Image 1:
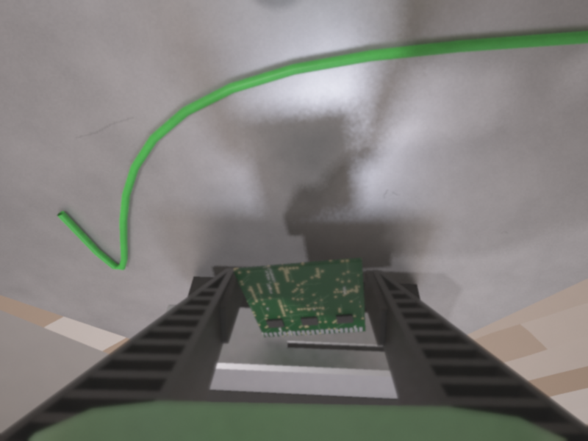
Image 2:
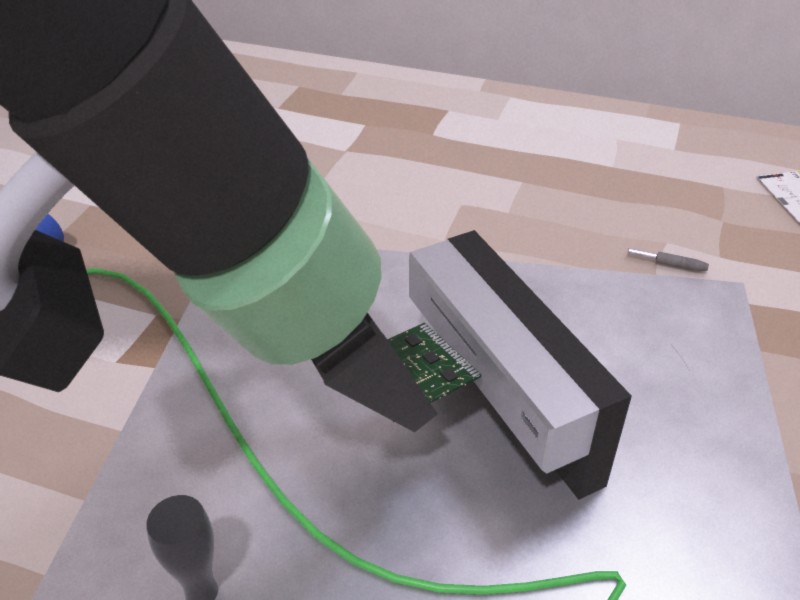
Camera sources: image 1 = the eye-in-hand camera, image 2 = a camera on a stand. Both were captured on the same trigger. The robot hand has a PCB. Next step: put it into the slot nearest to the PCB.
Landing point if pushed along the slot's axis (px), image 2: (463, 344)
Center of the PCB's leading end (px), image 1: (314, 332)
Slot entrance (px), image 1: (338, 346)
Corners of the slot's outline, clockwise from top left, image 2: (430, 296), (475, 354), (475, 357), (430, 300)
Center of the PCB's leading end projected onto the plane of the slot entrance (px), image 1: (313, 339)
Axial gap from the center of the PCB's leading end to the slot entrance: 5.9 mm
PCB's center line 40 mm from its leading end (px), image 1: (300, 279)
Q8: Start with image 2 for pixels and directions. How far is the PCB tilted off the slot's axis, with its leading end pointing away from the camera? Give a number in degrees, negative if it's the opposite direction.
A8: +8
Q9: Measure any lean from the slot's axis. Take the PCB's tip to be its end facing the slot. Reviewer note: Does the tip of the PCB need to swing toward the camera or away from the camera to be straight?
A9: The tip needs to swing 8° toward the camera.
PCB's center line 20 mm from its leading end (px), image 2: (417, 365)
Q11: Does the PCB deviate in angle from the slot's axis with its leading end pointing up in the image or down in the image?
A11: Up
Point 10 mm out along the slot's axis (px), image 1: (340, 334)
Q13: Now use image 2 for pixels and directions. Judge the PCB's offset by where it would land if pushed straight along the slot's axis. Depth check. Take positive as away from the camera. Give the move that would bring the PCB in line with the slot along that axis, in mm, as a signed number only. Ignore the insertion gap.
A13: +5.1
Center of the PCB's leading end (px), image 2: (452, 348)
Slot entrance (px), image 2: (452, 326)
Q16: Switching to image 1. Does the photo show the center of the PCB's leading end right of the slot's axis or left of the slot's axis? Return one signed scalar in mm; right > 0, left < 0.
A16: -11.1
